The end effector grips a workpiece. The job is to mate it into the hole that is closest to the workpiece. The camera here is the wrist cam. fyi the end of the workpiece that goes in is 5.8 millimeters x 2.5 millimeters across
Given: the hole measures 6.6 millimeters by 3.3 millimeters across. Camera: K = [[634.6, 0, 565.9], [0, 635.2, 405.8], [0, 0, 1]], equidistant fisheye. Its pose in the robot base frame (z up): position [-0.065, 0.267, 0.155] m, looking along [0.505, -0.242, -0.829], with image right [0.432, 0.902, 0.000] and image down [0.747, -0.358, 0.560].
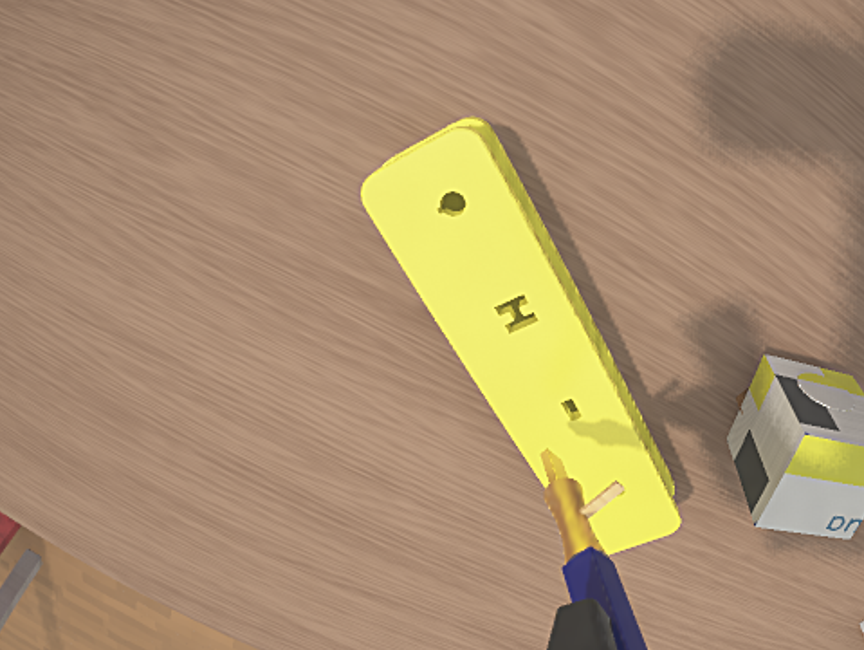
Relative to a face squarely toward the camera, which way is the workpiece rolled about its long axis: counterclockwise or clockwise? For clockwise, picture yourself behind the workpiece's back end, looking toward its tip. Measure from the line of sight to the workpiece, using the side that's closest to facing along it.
counterclockwise

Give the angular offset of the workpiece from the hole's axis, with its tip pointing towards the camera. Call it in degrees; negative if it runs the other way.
-3

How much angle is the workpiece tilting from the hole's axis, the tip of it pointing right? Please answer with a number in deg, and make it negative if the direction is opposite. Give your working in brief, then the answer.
Tip at (550, 456)
30 mm back along its center line: (579, 539)
If it were straight, that would be at (548, 547)
The difference has a component of 30.8 px right
At about 4.84 px/mm, that's 30.8 / 4.84 = 6.4 mm
Its back end leans asin(6.4 / 30) = 12° that way, so its tip points left
=> -12

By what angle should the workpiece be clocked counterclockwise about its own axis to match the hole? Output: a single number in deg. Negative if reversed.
-15

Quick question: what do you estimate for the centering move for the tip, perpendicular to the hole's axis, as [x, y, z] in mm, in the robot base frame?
[-0.5, 5.9, 0.0]

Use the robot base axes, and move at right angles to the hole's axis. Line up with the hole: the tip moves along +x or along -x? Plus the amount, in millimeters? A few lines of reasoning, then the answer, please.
Move right ≈ 5.1 mm, along [0.44, 0.90, 0.00]
Move farther from the camera ≈ -3.1 mm, along [0.90, -0.44, 0.00]
x: 5.1 × 0.44 + -3.1 × 0.9 = -0.5 mm
=> 0.5 mm -x

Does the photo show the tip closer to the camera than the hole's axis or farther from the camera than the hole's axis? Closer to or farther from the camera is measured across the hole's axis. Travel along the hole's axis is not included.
farther

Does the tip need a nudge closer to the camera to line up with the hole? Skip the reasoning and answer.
yes

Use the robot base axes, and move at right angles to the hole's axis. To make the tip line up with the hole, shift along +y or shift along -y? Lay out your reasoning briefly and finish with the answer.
Move right ≈ 5.1 mm, along [0.44, 0.90, 0.00]
Move farther from the camera ≈ -3.1 mm, along [0.90, -0.44, 0.00]
y: 5.1 × 0.9 + -3.1 × -0.44 = 6.0 mm
=> +y

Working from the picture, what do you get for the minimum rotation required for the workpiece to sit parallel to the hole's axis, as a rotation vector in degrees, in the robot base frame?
[12, -3, 0]

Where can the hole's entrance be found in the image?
(571, 410)

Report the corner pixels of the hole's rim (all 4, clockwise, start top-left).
(560, 402), (571, 398), (582, 417), (571, 421)

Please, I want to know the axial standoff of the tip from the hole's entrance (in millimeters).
15.8

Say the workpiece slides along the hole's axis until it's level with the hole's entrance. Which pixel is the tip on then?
(552, 419)
